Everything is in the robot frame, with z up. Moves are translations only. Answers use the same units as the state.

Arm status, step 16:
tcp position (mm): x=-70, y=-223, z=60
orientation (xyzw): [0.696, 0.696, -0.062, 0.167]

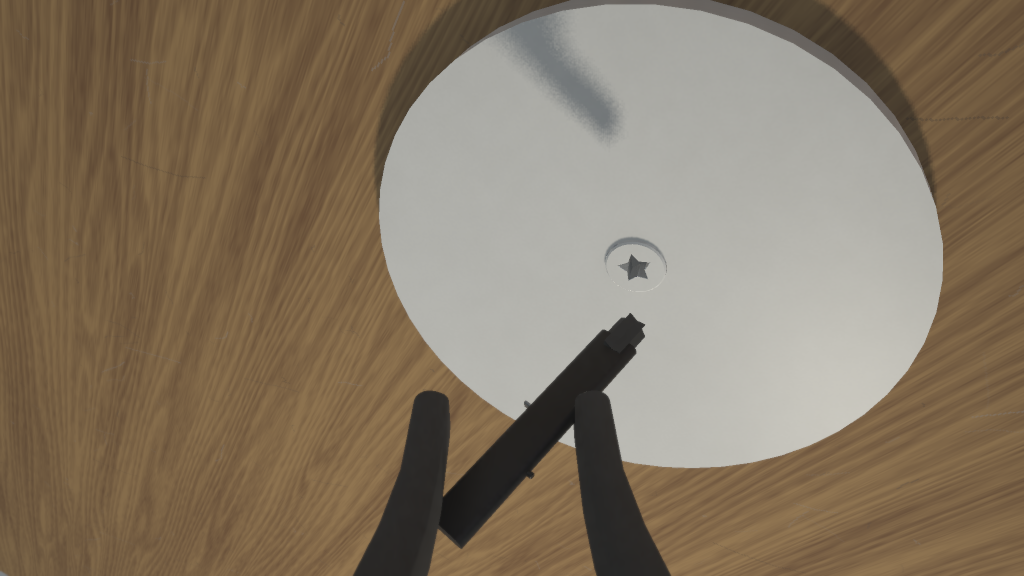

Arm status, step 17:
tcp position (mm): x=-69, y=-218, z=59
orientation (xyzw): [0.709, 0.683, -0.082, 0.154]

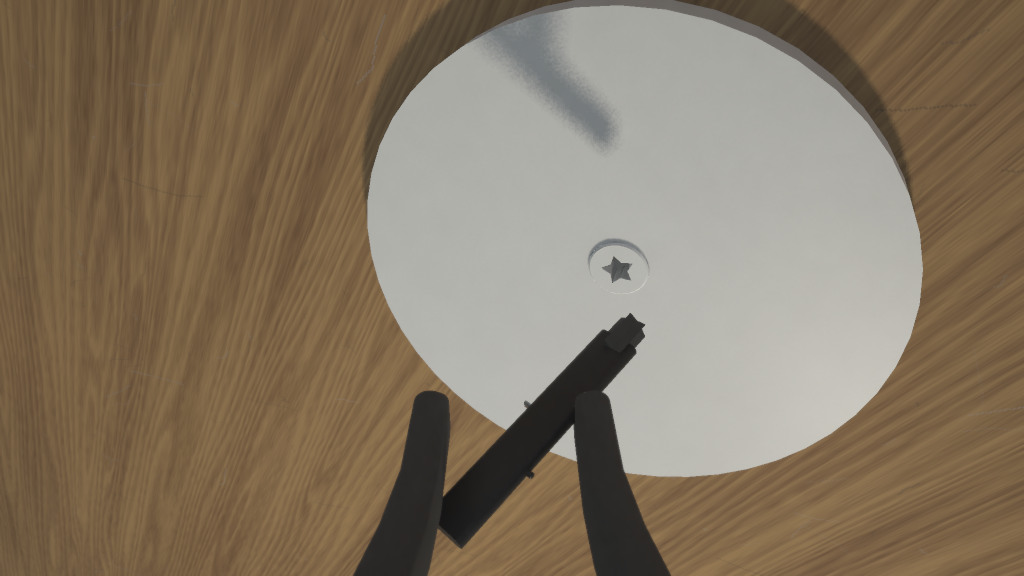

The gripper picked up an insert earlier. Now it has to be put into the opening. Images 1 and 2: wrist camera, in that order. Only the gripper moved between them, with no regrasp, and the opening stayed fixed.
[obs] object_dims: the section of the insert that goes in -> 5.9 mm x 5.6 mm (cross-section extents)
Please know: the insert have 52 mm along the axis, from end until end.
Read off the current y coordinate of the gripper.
-218
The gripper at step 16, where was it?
x=-70, y=-223, z=60
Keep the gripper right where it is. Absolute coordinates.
x=-69, y=-218, z=59
